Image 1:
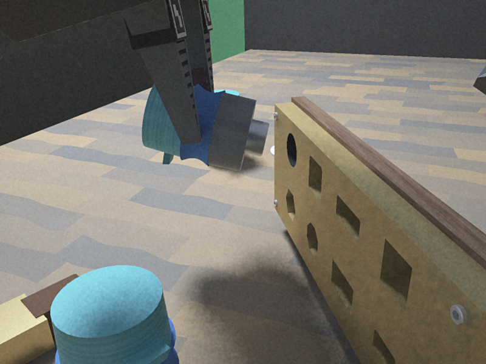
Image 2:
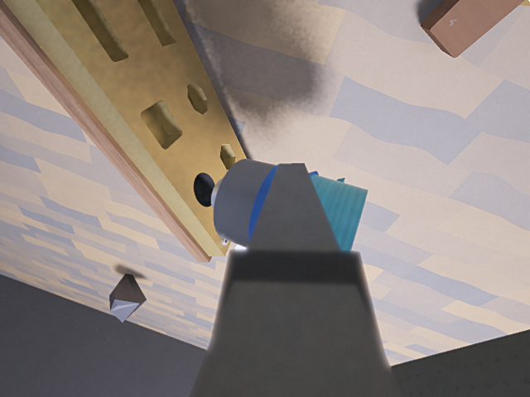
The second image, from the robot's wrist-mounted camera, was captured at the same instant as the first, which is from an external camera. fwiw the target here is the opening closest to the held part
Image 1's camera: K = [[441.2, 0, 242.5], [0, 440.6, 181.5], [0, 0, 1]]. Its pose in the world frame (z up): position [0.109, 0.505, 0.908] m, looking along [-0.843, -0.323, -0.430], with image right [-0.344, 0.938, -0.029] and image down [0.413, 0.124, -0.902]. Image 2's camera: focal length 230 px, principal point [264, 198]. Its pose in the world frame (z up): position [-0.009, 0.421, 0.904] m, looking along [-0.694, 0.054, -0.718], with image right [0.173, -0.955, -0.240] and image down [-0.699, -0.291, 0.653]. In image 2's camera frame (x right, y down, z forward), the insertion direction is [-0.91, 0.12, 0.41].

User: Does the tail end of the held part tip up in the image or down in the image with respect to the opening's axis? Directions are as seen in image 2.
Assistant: down
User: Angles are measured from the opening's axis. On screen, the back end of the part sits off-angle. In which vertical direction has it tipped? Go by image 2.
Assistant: Down
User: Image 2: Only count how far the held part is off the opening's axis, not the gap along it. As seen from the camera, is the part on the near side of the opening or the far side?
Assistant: near
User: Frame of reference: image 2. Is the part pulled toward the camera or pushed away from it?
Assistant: pulled
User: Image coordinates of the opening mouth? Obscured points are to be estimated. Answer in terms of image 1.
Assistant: [291, 150]
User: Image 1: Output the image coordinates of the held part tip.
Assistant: [265, 139]
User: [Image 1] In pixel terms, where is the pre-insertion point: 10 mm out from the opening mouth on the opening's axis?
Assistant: [271, 152]
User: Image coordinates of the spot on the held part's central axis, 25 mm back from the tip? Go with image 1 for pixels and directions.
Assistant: [214, 128]
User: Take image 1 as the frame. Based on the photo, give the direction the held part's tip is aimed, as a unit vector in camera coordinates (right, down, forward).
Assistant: [0.97, 0.23, -0.01]
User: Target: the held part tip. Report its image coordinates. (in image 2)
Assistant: [222, 194]
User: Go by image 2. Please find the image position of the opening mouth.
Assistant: [205, 189]
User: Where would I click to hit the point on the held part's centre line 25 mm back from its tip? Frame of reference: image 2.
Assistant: [275, 210]
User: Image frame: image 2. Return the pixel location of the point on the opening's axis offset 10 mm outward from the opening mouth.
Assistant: [223, 186]
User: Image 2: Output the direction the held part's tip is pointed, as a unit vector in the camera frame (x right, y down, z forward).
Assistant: [-0.89, -0.26, 0.38]
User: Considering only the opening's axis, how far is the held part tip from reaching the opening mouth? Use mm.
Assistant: 13 mm
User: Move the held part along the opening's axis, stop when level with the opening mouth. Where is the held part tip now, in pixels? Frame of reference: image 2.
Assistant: [198, 198]
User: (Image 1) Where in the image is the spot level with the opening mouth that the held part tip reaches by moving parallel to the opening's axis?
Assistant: [292, 137]
